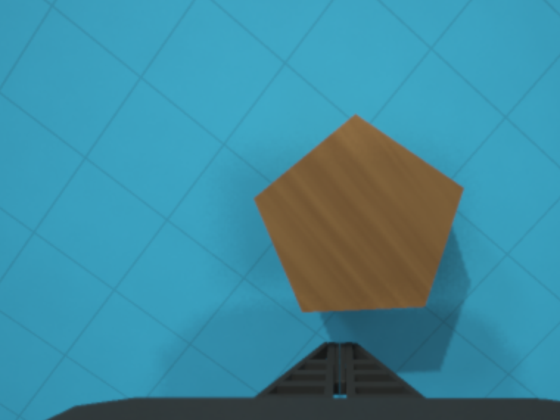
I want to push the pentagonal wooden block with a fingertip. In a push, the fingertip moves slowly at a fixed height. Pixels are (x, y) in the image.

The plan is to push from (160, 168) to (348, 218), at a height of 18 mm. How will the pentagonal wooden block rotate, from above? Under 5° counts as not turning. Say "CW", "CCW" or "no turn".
no turn
